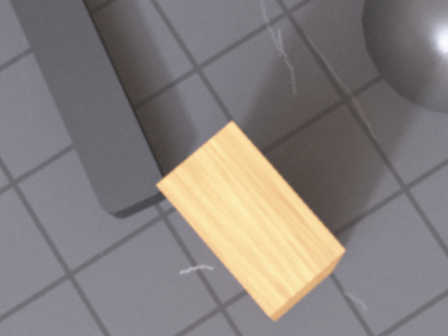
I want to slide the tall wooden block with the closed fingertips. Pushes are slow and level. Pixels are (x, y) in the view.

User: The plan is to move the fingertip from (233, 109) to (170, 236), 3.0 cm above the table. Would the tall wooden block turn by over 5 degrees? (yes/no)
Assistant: yes

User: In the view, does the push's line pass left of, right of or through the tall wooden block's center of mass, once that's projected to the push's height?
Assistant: Left of it

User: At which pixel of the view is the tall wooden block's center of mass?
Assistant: (256, 234)
